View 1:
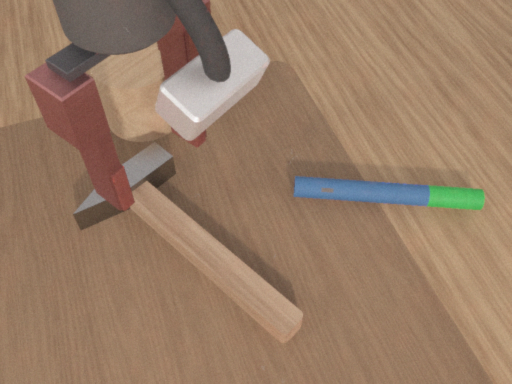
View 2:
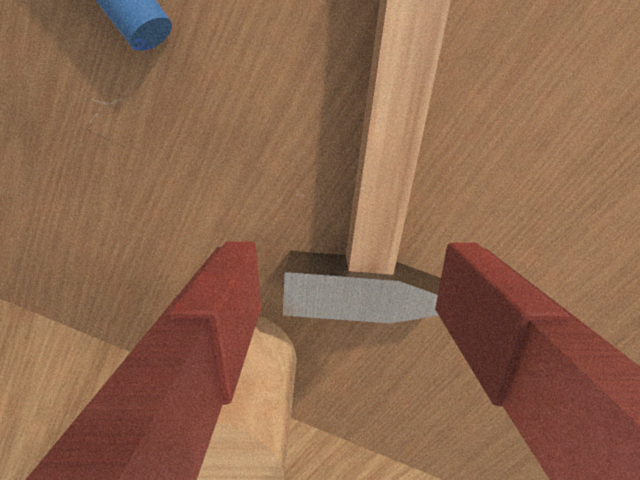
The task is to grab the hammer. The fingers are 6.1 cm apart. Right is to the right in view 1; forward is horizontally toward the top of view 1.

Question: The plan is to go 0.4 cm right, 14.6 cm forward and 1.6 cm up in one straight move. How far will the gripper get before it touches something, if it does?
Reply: About 7.6 cm
